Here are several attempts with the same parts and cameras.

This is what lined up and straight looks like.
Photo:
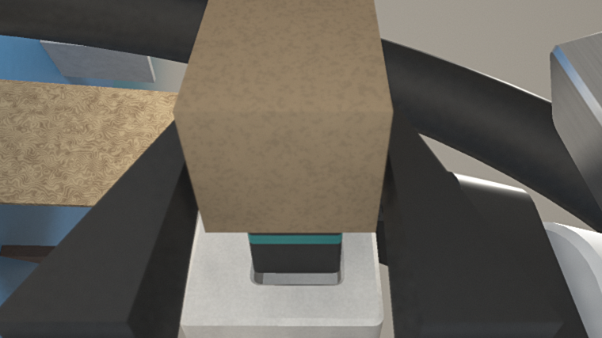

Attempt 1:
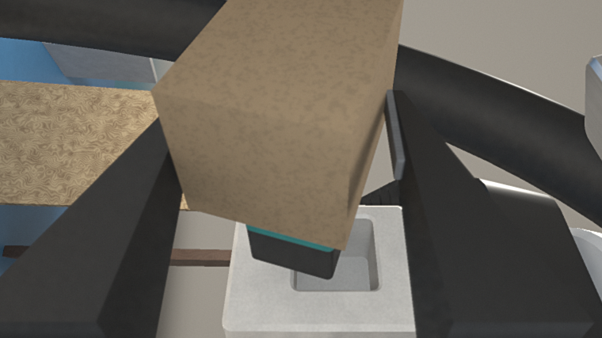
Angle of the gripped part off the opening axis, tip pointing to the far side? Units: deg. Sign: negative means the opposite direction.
+1
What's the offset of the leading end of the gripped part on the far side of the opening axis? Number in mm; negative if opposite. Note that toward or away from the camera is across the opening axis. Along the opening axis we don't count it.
+0.4
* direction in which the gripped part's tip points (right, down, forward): [0.01, 0.72, 0.69]

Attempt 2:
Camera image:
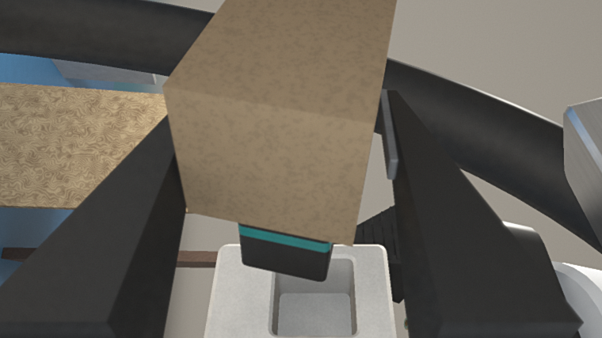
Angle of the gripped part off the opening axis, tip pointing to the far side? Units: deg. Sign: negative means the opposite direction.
-1
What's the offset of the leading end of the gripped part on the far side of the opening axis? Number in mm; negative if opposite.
+8.4
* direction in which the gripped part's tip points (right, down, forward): [-0.05, 0.74, 0.67]

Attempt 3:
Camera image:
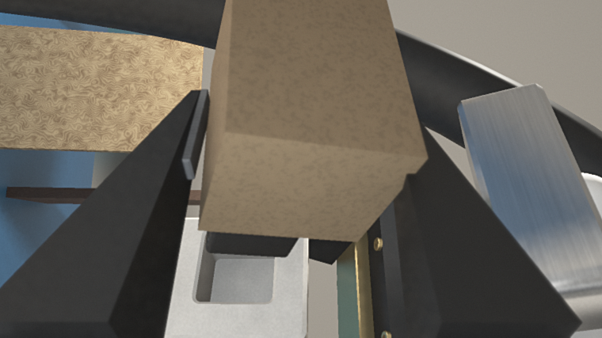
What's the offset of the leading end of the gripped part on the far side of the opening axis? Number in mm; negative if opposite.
+1.1
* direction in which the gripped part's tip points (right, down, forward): [-0.30, 0.61, 0.73]

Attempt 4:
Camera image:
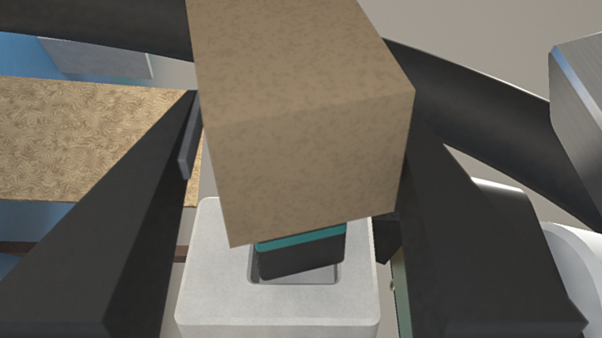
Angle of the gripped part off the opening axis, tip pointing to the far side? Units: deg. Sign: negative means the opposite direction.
0
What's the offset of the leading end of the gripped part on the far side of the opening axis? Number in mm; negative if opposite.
0.0
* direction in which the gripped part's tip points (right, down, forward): [0.00, 0.73, 0.68]

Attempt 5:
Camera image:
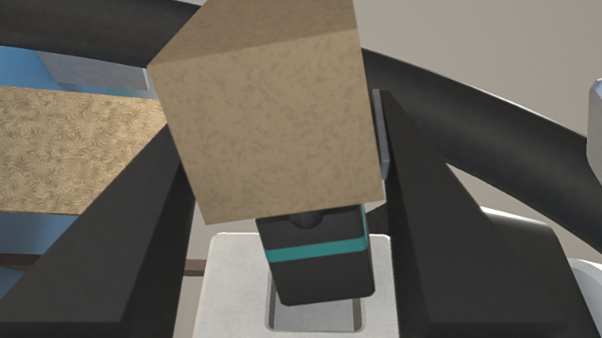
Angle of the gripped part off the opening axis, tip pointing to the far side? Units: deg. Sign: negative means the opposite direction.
-14
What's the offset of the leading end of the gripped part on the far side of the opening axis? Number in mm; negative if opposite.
+0.6
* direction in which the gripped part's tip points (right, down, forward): [0.19, 0.88, 0.45]

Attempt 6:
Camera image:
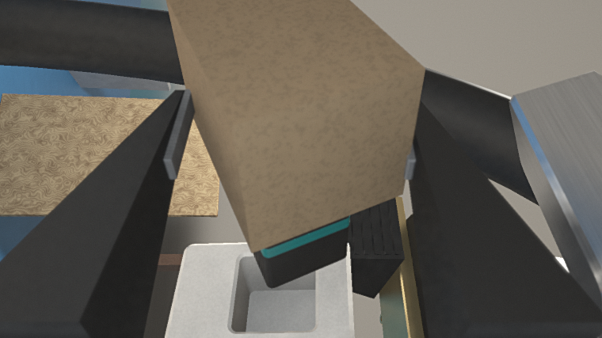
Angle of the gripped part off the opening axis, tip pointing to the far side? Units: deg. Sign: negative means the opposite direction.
-1
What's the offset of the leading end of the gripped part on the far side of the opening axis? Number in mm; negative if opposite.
+4.2
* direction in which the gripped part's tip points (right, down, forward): [0.00, 0.75, 0.66]

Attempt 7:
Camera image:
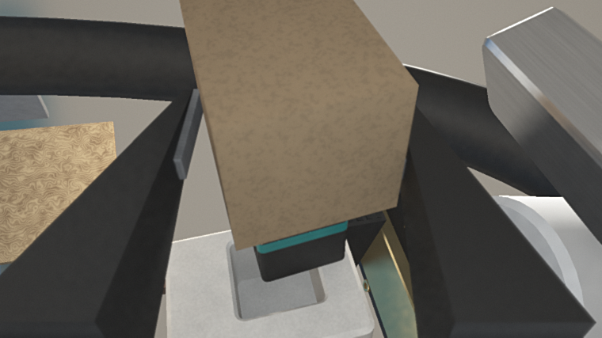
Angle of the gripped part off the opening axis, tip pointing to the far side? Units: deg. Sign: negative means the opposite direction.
0
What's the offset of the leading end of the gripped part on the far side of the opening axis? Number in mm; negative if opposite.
+5.5
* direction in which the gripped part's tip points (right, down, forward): [0.00, 0.73, 0.68]
